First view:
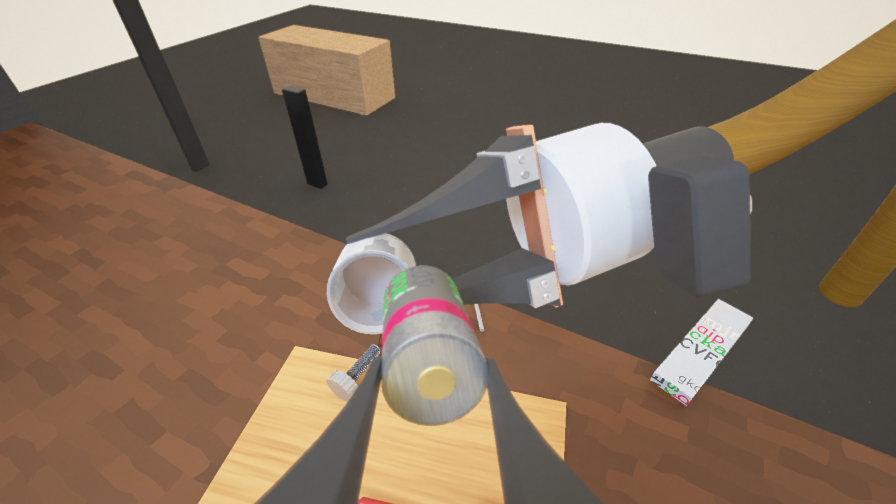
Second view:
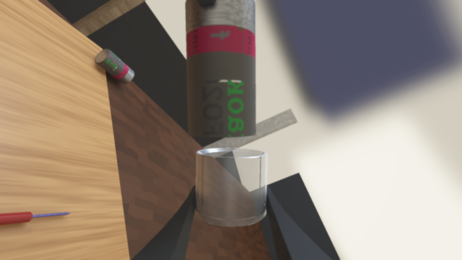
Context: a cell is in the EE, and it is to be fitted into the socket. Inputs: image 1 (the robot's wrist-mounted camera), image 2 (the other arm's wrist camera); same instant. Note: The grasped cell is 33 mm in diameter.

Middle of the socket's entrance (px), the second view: (231, 151)
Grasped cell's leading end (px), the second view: (222, 134)
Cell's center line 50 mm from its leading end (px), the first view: (432, 362)
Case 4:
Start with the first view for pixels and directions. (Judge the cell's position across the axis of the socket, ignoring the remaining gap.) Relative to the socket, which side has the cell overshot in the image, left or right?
Right
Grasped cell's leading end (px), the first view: (421, 300)
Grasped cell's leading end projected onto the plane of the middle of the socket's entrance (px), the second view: (222, 157)
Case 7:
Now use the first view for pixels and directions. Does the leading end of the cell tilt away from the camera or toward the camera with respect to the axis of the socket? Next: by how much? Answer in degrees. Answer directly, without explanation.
Toward, 1°
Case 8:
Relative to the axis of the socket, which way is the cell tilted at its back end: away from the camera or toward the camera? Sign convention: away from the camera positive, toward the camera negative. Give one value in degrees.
1
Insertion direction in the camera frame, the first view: [-0.10, -0.28, 0.96]
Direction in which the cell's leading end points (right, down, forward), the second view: [0.01, 1.00, 0.06]
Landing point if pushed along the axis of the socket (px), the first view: (420, 291)
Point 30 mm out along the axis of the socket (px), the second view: (232, 100)
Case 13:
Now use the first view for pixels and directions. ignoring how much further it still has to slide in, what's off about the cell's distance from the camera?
it's too close
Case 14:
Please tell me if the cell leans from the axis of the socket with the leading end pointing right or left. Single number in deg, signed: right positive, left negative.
-2
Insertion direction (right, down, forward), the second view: [-0.02, 1.00, 0.04]
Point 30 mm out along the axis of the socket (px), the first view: (367, 321)
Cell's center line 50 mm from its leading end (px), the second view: (220, 30)
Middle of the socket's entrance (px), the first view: (372, 293)
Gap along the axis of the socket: 11.2 mm
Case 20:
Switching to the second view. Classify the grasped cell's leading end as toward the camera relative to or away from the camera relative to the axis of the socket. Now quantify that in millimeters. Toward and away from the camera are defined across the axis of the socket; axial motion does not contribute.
Toward, 21.2 mm
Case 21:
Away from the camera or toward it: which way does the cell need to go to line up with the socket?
away
